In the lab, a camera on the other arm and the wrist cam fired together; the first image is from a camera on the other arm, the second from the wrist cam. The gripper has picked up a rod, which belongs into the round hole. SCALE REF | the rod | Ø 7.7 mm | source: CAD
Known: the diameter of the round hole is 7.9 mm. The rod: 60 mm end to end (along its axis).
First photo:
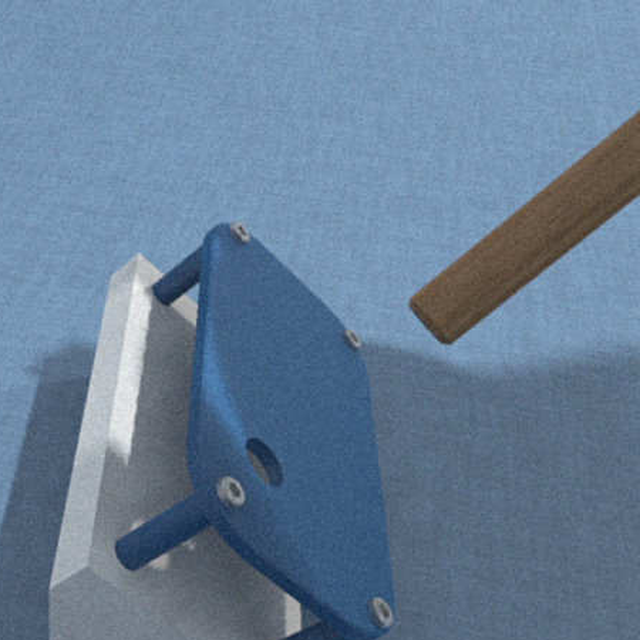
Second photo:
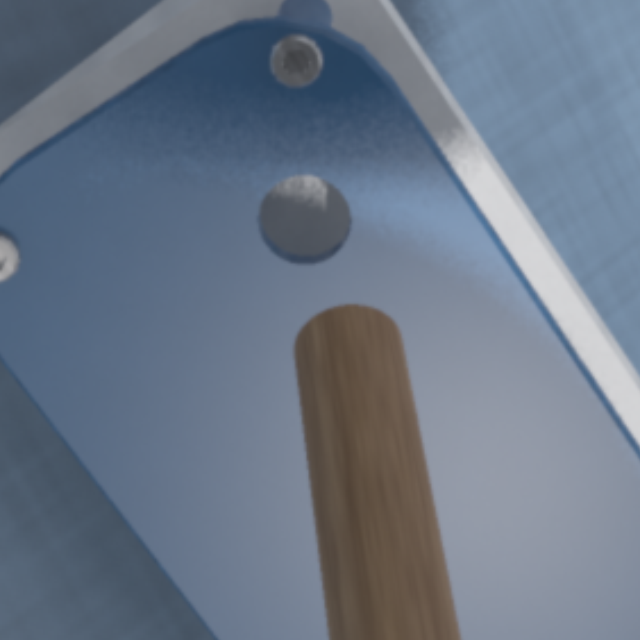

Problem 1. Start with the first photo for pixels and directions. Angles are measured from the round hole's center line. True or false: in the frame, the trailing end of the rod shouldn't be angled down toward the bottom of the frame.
False

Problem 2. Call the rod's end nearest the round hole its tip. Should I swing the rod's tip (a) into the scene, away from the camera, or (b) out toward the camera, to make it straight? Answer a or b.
a

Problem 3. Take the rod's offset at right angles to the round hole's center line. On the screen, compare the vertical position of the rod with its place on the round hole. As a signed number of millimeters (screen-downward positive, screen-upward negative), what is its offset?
-4.1 mm

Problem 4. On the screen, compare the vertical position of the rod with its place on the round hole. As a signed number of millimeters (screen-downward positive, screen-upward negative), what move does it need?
+4.1 mm
